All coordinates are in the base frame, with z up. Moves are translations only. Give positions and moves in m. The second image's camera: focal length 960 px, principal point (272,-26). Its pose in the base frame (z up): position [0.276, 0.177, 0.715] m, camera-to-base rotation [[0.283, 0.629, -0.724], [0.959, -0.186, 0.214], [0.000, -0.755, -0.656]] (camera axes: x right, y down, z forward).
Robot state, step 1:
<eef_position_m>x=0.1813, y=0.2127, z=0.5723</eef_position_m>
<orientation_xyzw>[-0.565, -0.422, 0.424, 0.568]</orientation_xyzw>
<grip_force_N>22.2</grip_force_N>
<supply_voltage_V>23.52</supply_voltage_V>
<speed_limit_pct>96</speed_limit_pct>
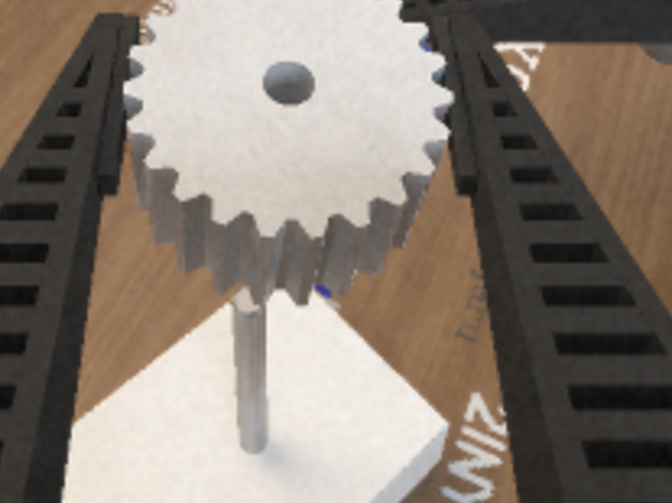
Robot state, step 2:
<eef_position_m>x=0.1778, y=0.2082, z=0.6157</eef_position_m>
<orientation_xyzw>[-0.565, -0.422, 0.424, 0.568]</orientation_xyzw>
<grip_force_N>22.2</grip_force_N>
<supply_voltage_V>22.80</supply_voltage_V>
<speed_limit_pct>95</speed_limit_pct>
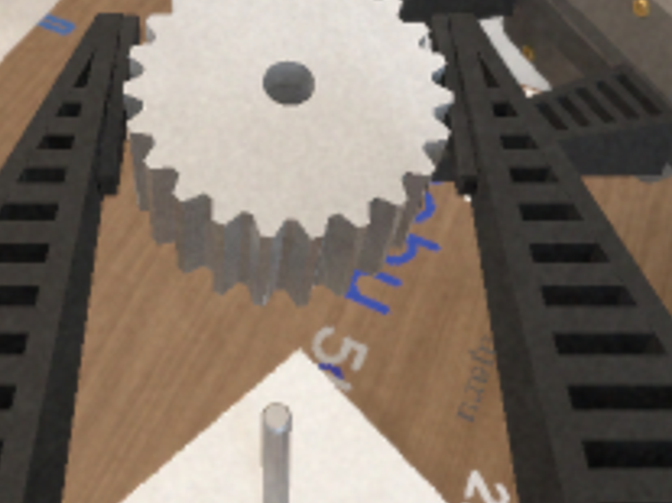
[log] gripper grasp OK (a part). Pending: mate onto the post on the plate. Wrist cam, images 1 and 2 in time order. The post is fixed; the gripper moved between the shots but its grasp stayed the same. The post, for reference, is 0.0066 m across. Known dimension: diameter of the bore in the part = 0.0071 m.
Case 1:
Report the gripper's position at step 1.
x=0.1813, y=0.2127, z=0.5723
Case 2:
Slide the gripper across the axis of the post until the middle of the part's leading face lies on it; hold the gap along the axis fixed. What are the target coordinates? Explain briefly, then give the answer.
Now at x=0.1778, y=0.2082, z=0.6157
Move by x=-0.0033, y=0.0009, z=0.0000
x: 0.1778 - 0.0033 = 0.1745
y: 0.2082 + 0.0009 = 0.2091
z: 0.6157 + 0.0000 = 0.6157
Final answer: x=0.1745, y=0.2091, z=0.6157
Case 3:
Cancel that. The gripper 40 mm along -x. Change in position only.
x=-0.0400, y=0.0000, z=0.0000
